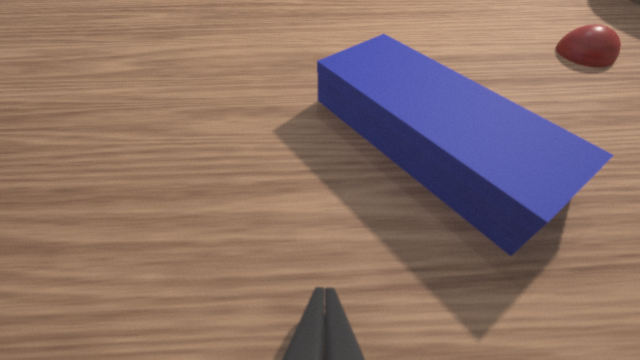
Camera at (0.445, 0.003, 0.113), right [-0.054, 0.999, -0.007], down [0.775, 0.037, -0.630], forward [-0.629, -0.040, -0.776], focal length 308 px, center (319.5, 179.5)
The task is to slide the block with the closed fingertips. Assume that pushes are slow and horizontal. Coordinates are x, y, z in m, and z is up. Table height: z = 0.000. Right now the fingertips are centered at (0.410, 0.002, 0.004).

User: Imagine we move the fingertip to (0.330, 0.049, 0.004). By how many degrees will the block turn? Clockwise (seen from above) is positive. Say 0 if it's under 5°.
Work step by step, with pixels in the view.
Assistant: The push goes from (324, 298) to (425, 142).
In the view, it goes mostly up.
The center of mass is at (434, 122). Projected to the push's height, it's at (429, 135).
The push's line passes through the center of mass.
Pushing up, through the center of mass, slides it with almost no turn.
Answer: 0

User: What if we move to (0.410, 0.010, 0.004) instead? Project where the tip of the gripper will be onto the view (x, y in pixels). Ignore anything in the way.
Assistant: (348, 300)
